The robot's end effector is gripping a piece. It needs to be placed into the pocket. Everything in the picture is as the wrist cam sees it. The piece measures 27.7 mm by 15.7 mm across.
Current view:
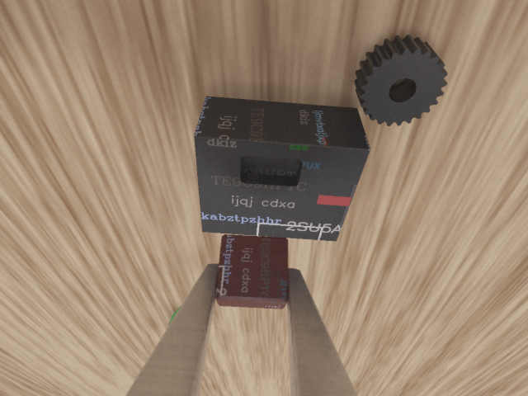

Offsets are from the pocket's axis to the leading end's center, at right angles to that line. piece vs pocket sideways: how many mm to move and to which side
5.9 mm, right

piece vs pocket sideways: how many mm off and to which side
5.9 mm, left

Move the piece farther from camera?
No

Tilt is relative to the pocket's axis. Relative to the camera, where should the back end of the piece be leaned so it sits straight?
Toward the camera

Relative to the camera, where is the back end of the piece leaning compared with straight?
Away from the camera

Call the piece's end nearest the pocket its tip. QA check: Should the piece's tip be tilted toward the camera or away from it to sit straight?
The tip should be tilted 15° away from the camera.
